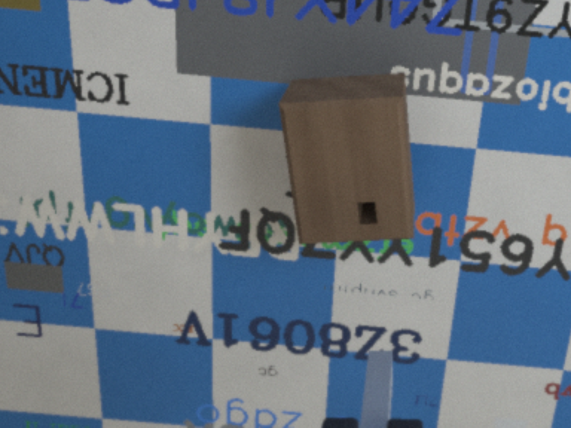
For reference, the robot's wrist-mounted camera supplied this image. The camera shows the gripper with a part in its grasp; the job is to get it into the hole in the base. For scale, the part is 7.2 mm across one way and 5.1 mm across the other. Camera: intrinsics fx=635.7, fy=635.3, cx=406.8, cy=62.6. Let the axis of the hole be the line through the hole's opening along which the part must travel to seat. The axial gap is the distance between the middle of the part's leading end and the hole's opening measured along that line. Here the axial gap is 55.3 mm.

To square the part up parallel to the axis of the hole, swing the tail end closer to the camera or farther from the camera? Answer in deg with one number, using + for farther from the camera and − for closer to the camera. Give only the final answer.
3
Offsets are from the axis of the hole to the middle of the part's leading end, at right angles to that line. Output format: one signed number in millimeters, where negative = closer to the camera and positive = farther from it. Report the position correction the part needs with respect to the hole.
-1.9
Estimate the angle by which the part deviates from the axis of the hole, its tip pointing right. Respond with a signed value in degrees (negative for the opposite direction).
0
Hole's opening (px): (367, 213)
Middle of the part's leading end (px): (380, 364)
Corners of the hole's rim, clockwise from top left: (357, 203), (374, 202), (376, 224), (359, 225)
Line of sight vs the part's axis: 42°
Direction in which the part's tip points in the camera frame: [0.02, -0.28, 0.96]
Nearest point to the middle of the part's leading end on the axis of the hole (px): (346, 354)
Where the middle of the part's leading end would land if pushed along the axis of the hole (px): (391, 222)
